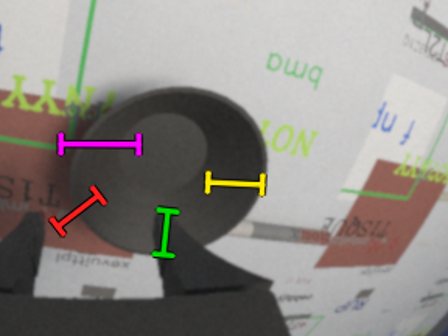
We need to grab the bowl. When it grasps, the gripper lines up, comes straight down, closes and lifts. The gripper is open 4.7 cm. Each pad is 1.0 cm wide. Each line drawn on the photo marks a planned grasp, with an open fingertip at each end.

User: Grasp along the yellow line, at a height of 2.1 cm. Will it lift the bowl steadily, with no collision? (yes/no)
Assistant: no
